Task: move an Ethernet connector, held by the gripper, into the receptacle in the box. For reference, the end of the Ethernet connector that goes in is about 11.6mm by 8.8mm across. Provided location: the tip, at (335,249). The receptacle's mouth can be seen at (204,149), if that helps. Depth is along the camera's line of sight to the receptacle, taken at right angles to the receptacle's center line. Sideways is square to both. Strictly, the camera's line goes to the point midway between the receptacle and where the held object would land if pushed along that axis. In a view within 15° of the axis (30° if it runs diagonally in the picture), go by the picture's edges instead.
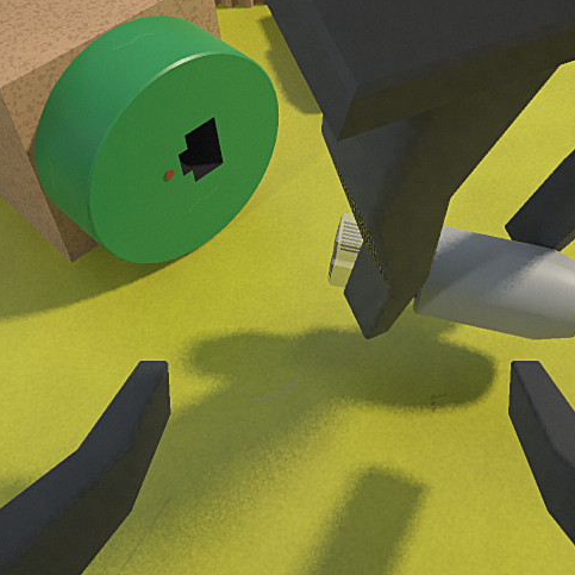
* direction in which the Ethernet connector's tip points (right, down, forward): [-0.97, -0.21, 0.08]
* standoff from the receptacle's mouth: 36 mm
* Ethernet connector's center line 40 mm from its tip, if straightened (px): (527,388)
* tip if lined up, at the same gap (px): (337,245)
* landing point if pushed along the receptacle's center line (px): (202,152)
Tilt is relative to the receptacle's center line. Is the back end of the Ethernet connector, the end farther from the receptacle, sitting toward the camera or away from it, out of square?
Away from it
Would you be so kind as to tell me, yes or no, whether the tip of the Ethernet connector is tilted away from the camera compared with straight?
No
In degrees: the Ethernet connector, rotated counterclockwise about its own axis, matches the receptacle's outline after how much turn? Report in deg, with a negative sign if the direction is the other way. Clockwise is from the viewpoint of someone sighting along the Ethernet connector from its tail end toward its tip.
+3.5
